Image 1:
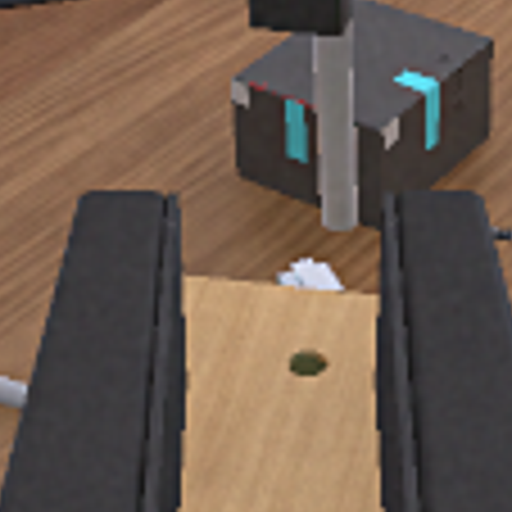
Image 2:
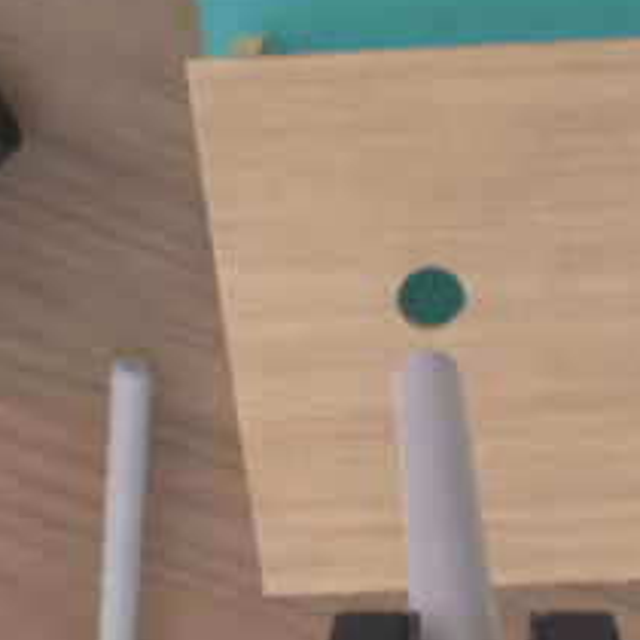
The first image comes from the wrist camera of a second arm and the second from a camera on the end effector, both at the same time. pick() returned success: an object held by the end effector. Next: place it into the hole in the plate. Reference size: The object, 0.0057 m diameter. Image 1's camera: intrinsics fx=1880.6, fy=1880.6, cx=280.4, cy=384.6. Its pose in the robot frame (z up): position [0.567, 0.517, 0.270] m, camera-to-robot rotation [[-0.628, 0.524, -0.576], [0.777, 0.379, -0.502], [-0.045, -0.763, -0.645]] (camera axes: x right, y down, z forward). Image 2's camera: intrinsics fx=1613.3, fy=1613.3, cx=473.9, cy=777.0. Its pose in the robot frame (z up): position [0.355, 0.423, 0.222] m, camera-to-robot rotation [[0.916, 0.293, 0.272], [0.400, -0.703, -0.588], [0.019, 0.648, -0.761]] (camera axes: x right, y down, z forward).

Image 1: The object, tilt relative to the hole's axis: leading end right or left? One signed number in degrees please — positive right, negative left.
1

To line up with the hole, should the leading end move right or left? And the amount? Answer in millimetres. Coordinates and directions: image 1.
Left, 6.2 mm

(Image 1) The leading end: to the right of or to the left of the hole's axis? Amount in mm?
Right, 6.2 mm

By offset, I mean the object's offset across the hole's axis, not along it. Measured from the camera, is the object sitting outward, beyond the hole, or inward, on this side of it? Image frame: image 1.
Inward

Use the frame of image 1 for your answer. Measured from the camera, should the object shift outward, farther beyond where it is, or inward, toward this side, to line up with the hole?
Outward

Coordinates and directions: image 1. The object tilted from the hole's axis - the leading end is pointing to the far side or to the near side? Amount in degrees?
Far side, 3 deg

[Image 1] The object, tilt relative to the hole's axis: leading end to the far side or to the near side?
Far side
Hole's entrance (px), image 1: [307, 363]
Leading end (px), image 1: [340, 222]
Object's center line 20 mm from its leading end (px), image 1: [335, 117]
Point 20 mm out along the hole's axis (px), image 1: [302, 268]
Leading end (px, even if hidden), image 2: [428, 378]
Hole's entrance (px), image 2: [431, 300]
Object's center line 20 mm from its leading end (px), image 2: [441, 503]
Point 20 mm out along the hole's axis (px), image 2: [431, 394]
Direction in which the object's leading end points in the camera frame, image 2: [-0.07, -0.65, 0.76]
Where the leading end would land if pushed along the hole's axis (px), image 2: [429, 237]
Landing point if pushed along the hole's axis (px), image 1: [344, 368]

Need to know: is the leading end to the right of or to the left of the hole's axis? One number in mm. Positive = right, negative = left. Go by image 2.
-0.2
